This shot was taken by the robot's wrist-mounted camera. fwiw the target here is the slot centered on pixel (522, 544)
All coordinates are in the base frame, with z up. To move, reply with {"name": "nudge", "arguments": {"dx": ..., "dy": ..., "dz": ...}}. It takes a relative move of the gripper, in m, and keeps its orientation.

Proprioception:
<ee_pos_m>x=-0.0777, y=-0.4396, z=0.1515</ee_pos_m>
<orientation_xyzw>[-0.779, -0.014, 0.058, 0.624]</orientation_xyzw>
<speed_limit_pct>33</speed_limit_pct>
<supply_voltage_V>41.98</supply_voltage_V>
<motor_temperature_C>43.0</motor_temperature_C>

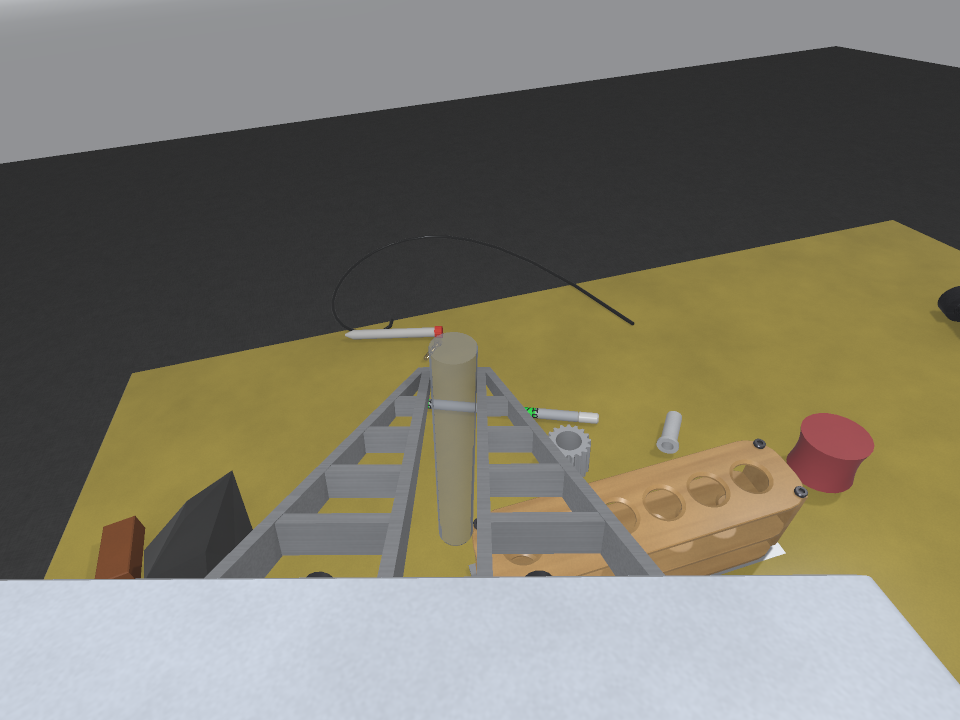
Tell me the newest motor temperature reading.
43.0 C
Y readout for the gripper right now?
-0.4396
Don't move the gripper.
{"name": "nudge", "arguments": {"dx": 0.0000, "dy": 0.0000, "dz": 0.0000}}
